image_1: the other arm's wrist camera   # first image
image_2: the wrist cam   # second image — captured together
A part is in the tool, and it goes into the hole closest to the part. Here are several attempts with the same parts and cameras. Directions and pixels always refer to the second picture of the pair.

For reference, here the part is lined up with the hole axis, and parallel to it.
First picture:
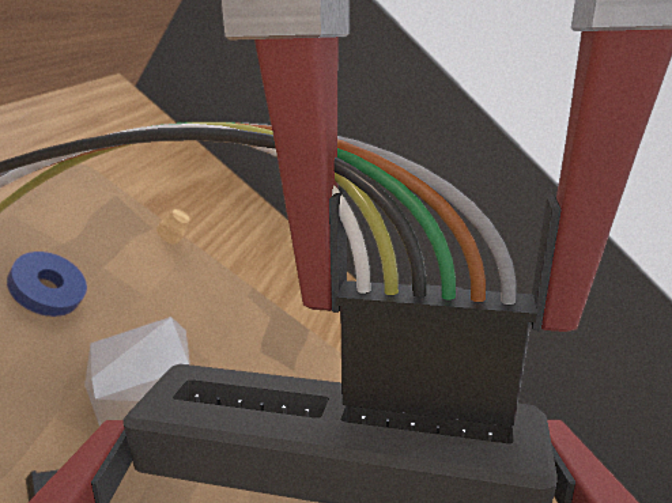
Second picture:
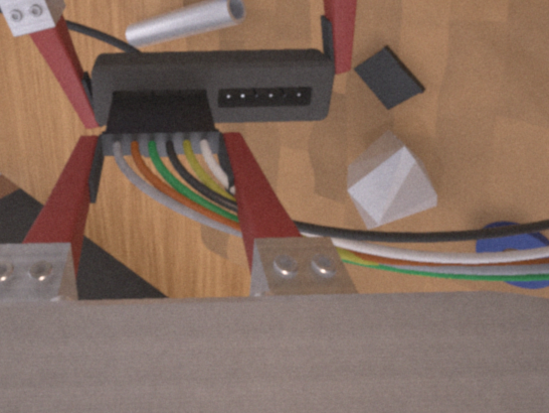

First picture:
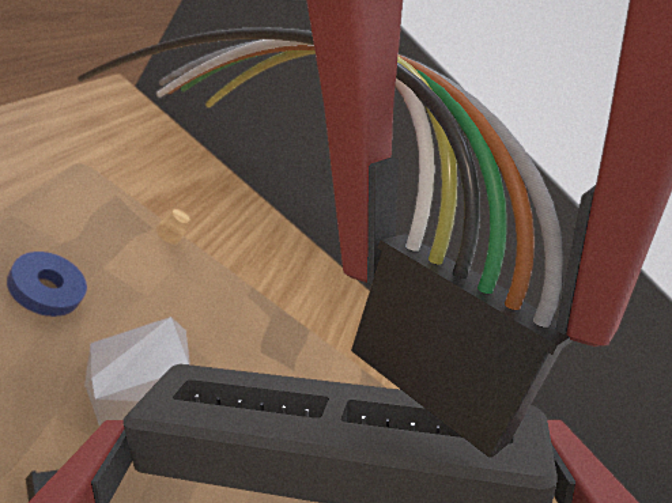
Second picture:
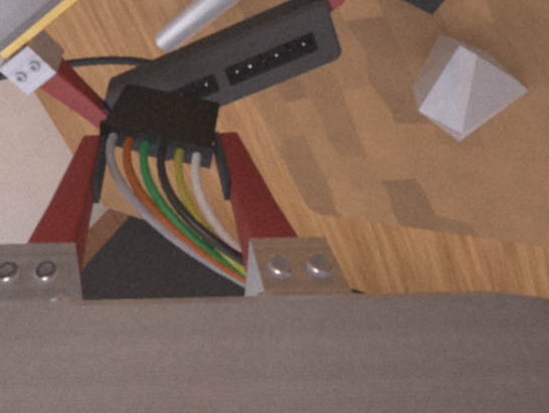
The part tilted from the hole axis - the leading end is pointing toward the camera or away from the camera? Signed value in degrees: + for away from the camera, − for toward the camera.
-5
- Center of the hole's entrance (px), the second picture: (175, 99)

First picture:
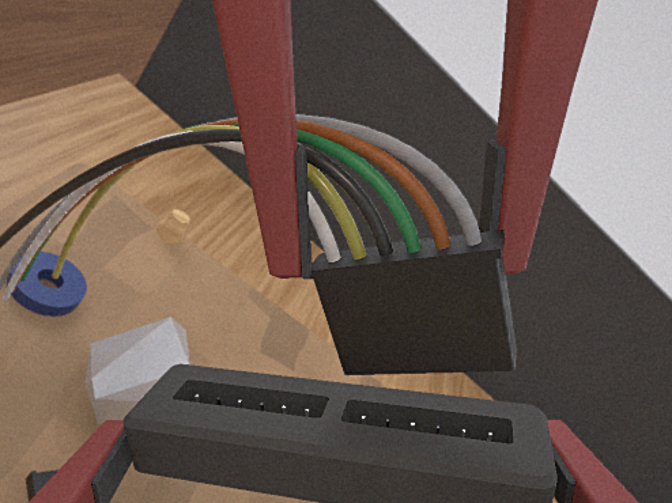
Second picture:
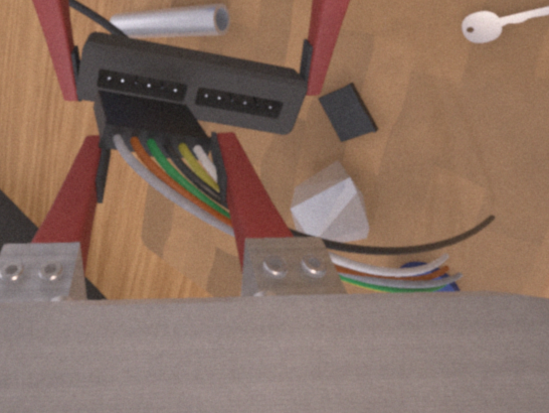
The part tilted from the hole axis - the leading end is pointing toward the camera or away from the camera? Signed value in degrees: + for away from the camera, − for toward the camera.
2
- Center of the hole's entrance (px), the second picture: (142, 85)

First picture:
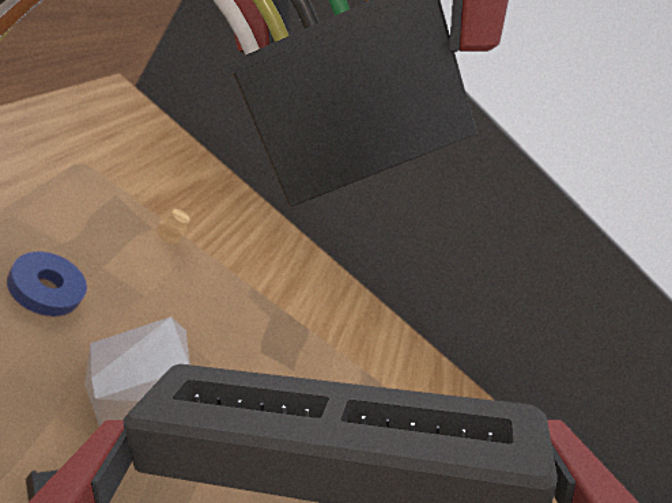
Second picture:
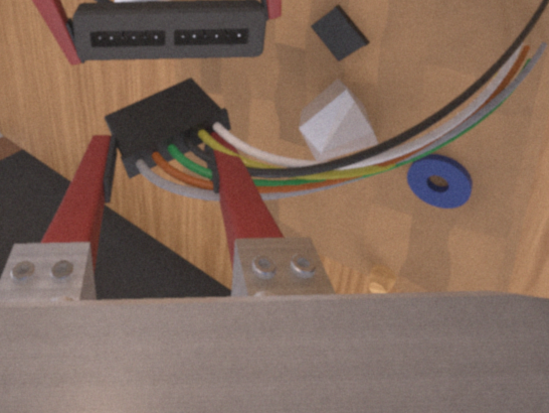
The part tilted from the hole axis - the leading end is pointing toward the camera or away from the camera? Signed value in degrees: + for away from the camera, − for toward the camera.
3
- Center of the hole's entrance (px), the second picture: (127, 38)
